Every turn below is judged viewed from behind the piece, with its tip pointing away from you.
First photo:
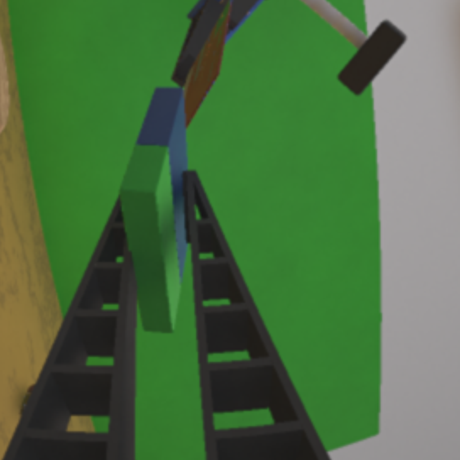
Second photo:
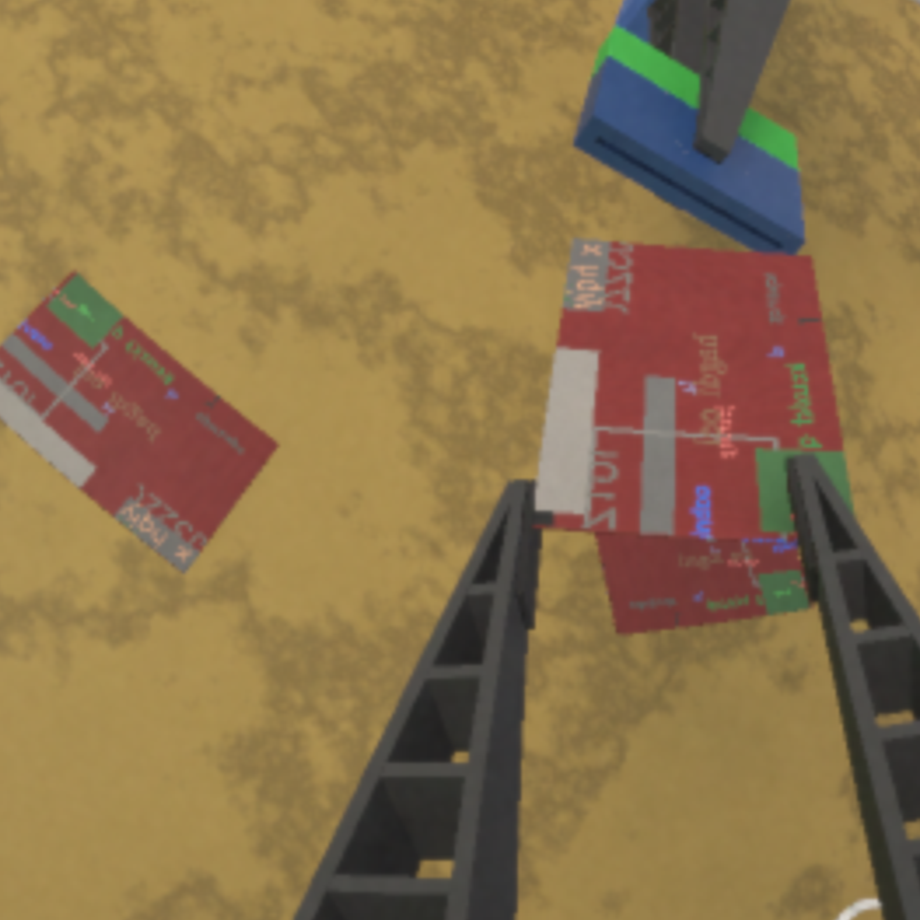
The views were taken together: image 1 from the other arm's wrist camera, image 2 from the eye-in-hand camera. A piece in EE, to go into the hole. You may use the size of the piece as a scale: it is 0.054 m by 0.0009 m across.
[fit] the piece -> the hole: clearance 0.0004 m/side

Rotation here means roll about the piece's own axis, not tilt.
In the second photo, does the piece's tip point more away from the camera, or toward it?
Away
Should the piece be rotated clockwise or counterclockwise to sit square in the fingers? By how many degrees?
10° counterclockwise
